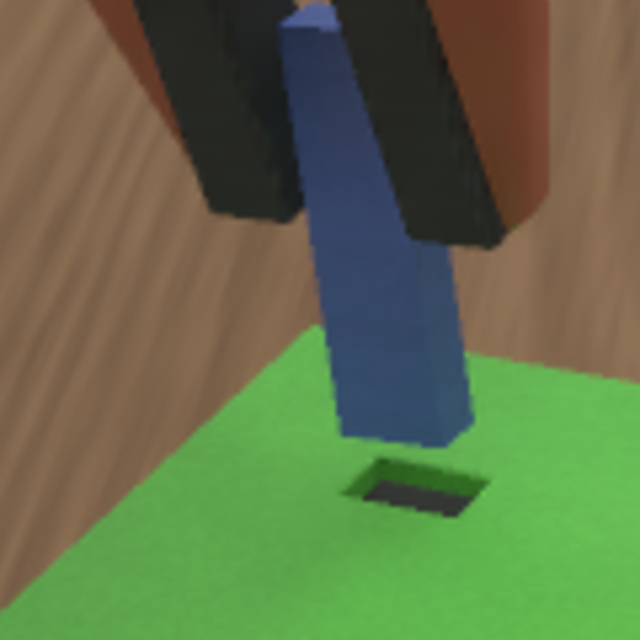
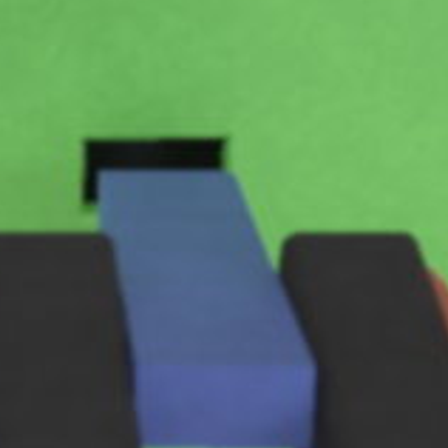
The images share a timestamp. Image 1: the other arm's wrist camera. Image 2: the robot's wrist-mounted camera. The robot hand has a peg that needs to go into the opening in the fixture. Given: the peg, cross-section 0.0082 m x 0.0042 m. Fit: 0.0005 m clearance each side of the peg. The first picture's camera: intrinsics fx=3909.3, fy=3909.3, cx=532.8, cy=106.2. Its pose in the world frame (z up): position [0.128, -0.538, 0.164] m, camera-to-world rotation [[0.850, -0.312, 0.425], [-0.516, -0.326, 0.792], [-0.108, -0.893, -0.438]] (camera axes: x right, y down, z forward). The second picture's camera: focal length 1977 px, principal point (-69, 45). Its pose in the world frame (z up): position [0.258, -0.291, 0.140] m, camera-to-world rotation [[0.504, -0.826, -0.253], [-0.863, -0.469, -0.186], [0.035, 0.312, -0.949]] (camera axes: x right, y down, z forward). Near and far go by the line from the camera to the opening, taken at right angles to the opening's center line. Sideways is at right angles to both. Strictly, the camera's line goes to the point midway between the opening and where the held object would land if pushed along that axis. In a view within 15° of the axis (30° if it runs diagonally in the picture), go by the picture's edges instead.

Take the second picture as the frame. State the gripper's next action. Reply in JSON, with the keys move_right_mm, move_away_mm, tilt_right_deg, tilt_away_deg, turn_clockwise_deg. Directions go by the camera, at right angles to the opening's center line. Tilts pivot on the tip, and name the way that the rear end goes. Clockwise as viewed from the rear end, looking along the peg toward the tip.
{"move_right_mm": 0.0, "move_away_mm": 0.0, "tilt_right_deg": 2, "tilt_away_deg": 5, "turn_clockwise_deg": 0}
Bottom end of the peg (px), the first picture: (407, 429)
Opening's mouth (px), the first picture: (415, 485)
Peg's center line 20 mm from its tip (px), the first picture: (367, 157)
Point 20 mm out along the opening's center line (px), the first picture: (378, 229)
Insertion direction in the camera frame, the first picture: [0.11, 0.89, 0.44]
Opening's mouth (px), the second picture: (155, 177)
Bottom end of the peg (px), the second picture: (165, 204)
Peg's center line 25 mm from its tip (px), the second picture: (211, 366)
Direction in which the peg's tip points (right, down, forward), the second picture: [0.02, -0.24, 0.97]
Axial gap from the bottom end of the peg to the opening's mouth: 4 mm
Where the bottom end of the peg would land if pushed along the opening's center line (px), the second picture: (155, 177)
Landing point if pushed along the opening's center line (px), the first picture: (415, 485)
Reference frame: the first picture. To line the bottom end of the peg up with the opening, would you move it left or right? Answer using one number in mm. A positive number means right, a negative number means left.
0
